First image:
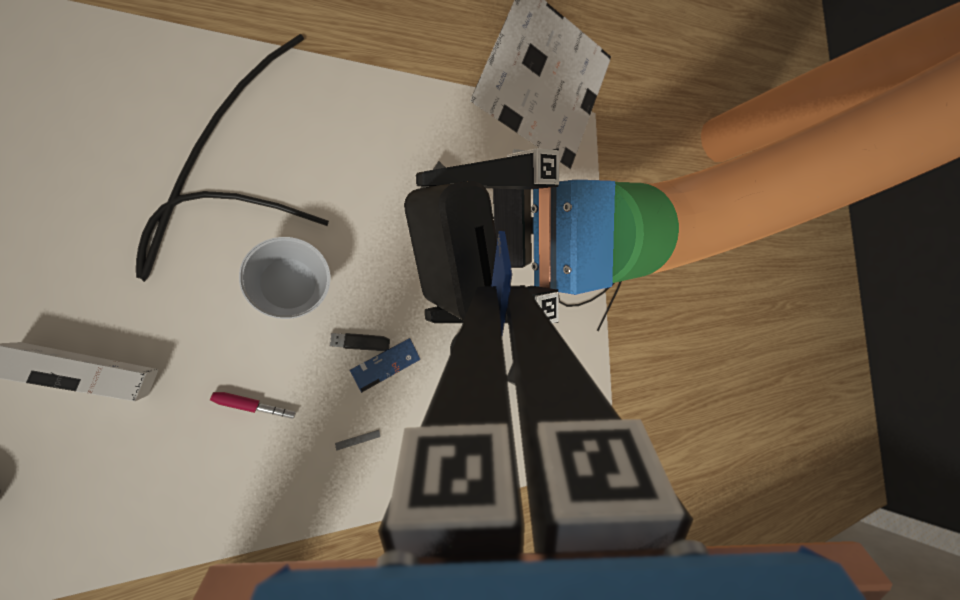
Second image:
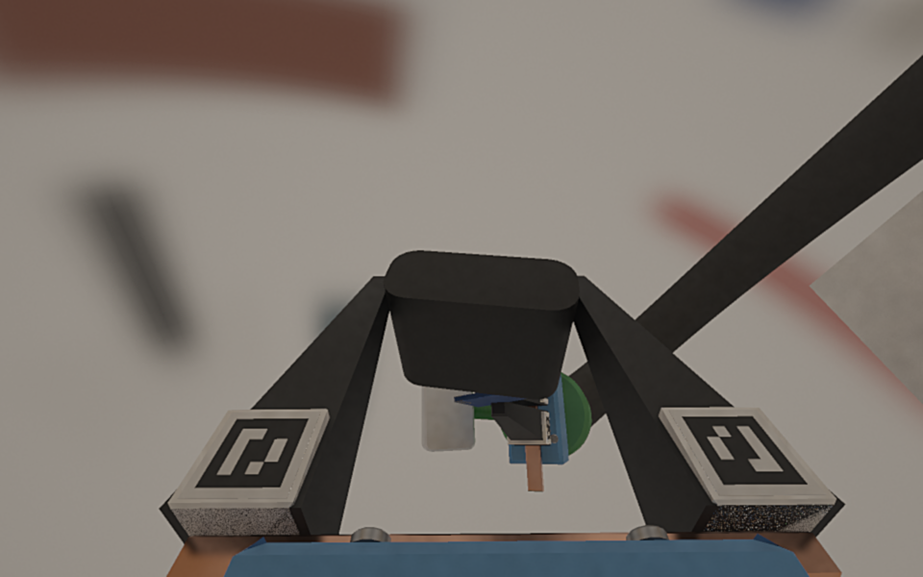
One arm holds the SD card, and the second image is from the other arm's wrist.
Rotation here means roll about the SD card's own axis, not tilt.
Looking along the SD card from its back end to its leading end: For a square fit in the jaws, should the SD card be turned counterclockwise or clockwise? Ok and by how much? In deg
8 degrees counterclockwise
